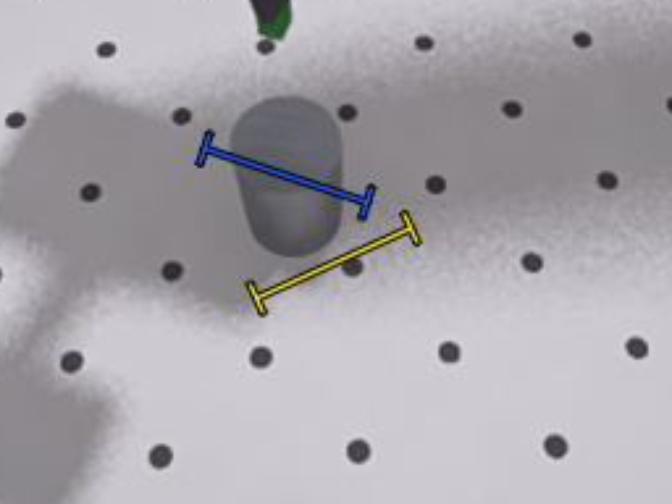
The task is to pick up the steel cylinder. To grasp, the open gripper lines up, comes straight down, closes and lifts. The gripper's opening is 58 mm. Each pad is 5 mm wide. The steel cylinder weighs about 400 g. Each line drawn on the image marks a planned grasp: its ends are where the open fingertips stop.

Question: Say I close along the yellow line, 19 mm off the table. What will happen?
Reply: The fingers miss it, and close on air.
